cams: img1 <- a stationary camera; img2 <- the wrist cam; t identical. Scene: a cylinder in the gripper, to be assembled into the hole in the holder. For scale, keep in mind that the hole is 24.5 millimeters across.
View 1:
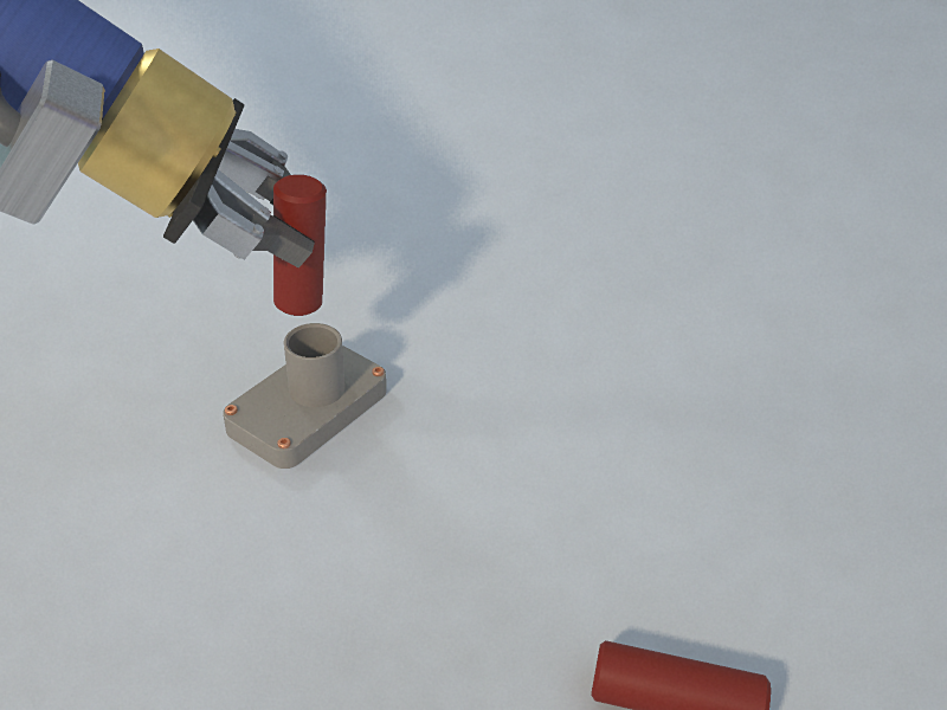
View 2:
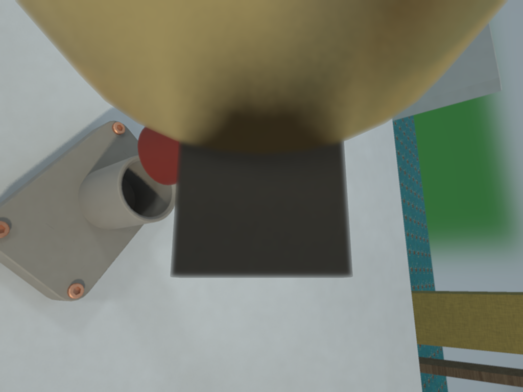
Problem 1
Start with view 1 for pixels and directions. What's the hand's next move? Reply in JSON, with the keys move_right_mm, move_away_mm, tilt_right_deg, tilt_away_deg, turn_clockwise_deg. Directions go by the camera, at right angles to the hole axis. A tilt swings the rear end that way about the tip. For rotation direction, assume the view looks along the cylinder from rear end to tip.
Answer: {"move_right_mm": 5.6, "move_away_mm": -10.1, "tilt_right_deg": -5, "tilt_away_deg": 1, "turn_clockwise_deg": 0}
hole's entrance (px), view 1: (312, 340)
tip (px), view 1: (298, 303)
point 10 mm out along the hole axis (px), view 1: (311, 324)
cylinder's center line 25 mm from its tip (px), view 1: (298, 262)
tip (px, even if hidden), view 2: (160, 154)
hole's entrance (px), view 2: (150, 188)
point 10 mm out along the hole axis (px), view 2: (165, 183)
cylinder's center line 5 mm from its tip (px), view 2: (169, 152)
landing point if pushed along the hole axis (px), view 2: (136, 163)
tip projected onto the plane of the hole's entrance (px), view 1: (300, 329)
